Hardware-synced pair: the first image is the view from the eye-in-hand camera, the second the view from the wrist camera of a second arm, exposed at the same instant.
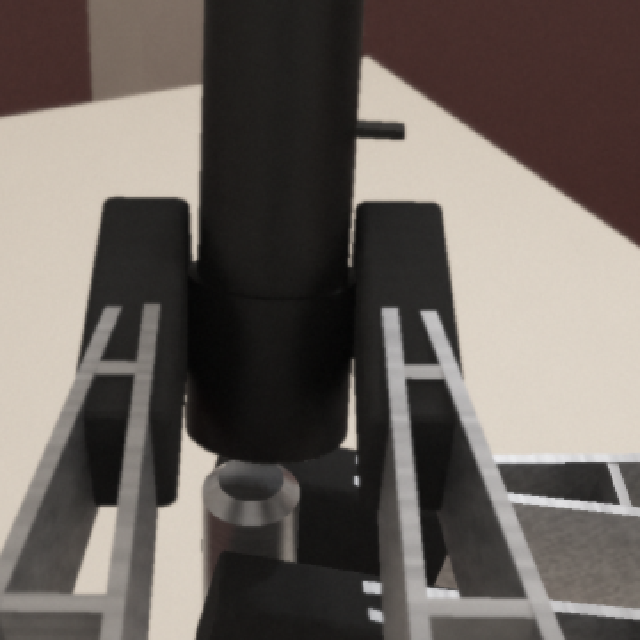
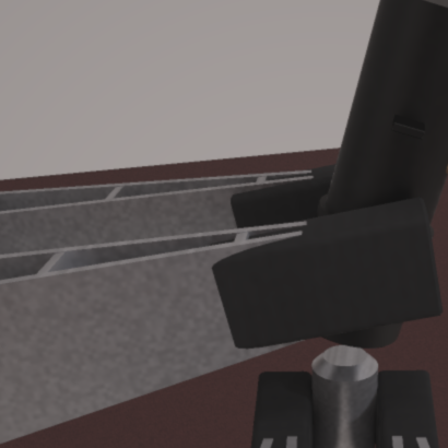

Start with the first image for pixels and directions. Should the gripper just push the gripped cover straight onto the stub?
Not yet. Tilt the gripped cover's rear end 15° closer to the camera, pivoting on its leading end. Shift the gripped cover 1.7 mm left. Then slide it straight on.
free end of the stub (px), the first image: (250, 478)
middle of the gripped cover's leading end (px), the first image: (266, 428)
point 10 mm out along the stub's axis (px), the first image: (252, 413)
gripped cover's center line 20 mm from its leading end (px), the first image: (273, 265)
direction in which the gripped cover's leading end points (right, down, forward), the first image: [-0.04, 0.96, 0.29]
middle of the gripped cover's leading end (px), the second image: (345, 319)
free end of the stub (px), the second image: (345, 355)
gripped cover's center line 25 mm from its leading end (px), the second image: (387, 181)
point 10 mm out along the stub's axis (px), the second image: (345, 304)
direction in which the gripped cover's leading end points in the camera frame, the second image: [-0.25, 0.83, 0.50]
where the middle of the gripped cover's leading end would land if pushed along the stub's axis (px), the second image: (345, 359)
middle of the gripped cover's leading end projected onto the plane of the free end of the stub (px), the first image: (264, 479)
